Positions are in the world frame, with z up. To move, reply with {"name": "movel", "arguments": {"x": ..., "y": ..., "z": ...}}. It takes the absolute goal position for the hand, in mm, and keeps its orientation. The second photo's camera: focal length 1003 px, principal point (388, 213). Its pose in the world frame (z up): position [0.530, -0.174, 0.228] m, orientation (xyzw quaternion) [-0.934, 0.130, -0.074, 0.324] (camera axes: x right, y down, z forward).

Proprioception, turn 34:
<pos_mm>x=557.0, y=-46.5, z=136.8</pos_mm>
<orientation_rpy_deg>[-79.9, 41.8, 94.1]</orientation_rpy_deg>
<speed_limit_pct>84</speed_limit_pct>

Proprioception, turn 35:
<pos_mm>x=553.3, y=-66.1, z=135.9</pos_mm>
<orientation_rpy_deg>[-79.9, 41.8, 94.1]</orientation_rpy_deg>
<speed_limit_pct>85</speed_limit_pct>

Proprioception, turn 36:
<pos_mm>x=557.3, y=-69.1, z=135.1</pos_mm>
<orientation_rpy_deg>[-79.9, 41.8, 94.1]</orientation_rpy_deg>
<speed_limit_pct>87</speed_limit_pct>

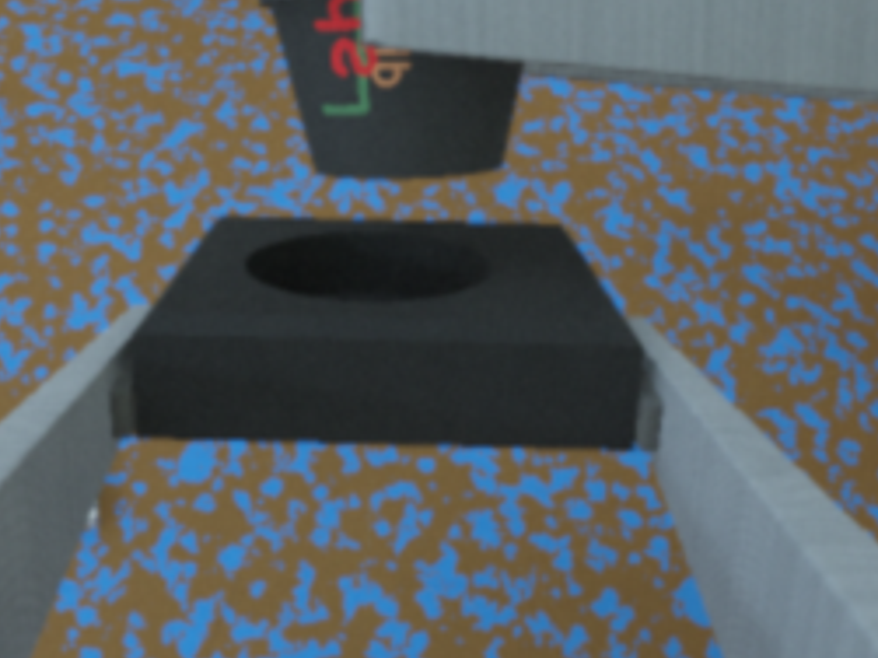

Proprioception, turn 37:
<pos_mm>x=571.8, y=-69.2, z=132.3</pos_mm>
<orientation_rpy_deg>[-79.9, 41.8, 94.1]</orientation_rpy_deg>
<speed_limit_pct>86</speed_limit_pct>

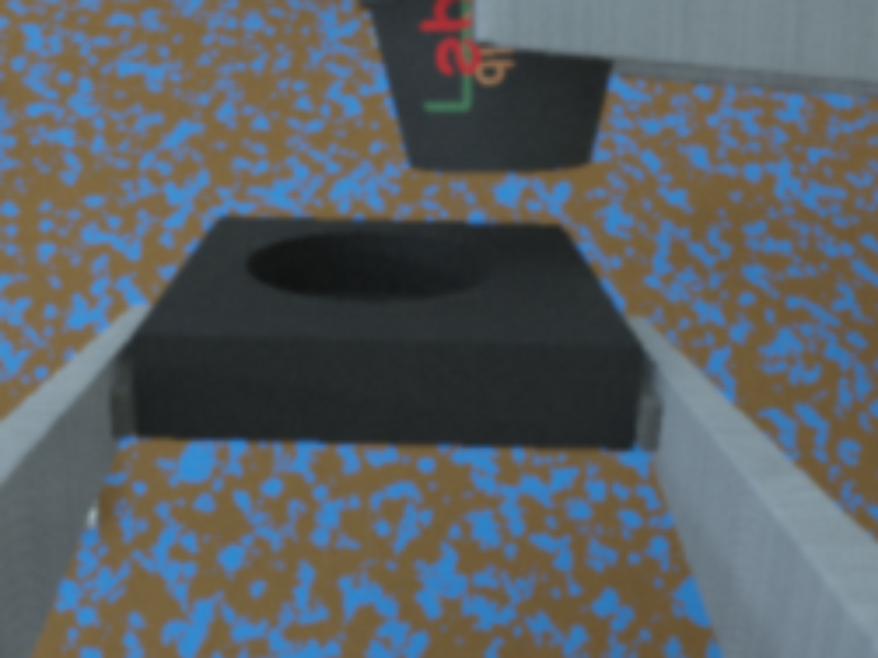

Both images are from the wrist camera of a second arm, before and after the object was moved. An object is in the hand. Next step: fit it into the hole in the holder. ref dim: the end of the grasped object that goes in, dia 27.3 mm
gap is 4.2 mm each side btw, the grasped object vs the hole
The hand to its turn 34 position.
{"name": "movel", "arguments": {"x": 557.0, "y": -46.5, "z": 136.8}}
